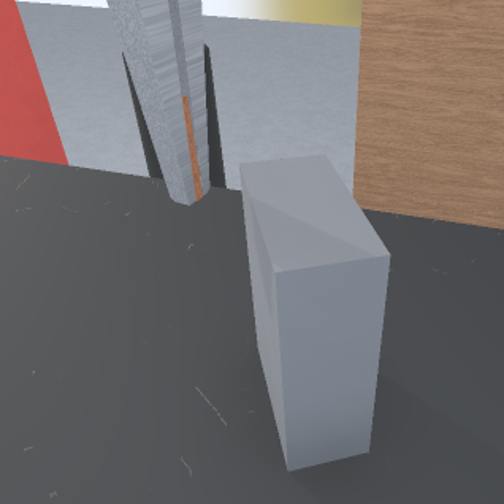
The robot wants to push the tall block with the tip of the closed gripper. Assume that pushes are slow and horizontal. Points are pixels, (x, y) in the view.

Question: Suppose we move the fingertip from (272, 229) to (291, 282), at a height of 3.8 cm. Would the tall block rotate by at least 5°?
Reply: No.
